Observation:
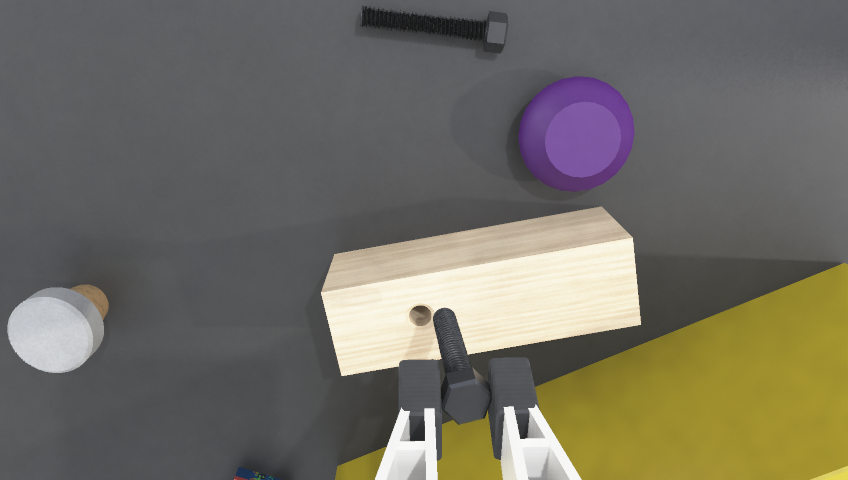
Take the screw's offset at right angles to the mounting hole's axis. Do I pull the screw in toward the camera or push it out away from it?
Push it out away from the camera, 5.0 mm.
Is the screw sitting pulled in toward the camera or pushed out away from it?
Pulled in toward the camera, 5.0 mm.
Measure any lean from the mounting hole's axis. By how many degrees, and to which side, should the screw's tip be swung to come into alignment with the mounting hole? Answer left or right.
4 degrees, right
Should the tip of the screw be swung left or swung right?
It should be swung right.
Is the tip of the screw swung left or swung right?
It's swung left.
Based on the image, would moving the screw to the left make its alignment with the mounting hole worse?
No
